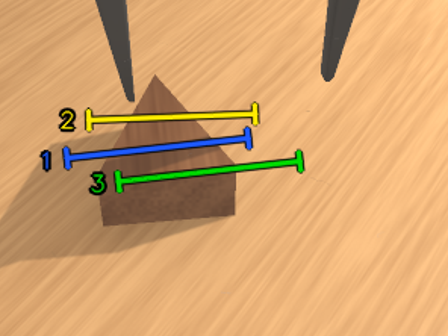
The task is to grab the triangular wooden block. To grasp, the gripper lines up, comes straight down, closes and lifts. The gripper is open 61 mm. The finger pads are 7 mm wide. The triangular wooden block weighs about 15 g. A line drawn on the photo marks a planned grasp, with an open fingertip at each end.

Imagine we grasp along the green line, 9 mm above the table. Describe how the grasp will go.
A finger hits the triangular wooden block on the way in.
